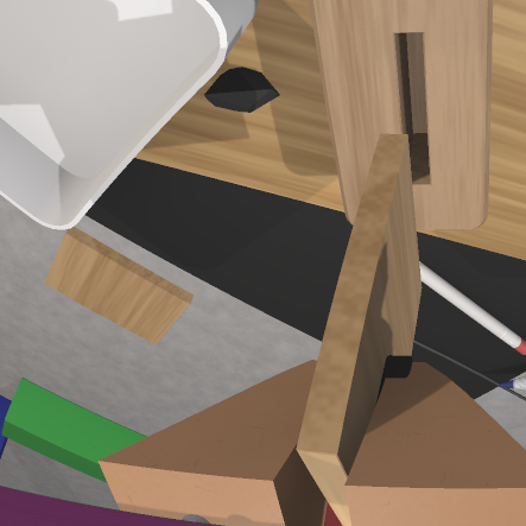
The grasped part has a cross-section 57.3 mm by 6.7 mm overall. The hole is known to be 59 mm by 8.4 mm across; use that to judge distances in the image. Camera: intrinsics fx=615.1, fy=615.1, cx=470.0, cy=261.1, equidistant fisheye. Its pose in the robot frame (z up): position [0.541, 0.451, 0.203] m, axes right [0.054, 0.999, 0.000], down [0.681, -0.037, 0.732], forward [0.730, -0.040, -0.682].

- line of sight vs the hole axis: 33.8°
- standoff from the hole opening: 45.9 mm
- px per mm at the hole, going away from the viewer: 2.6
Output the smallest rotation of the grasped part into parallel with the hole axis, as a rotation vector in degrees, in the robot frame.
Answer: [-4, -1, 0]
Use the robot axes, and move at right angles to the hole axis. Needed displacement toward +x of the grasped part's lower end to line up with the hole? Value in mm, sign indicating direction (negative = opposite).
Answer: -2.9
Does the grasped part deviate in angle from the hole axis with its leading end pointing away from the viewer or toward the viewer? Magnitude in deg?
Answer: toward, 2.1°
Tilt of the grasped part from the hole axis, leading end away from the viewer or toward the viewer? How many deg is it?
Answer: toward, 2.1°
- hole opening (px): (413, 115)
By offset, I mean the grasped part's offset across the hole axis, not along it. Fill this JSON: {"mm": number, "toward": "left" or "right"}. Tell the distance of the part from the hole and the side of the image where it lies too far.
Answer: {"mm": 0.7, "toward": "right"}
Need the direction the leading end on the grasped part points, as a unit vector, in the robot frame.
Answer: [-0.02, 0.07, -1.00]
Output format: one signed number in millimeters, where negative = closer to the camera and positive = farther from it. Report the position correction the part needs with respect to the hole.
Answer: -2.8
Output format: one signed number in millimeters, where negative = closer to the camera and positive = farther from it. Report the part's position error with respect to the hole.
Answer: 2.8
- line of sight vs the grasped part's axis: 45.7°
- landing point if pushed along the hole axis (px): (414, 123)
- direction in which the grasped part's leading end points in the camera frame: [0.07, -0.75, 0.66]
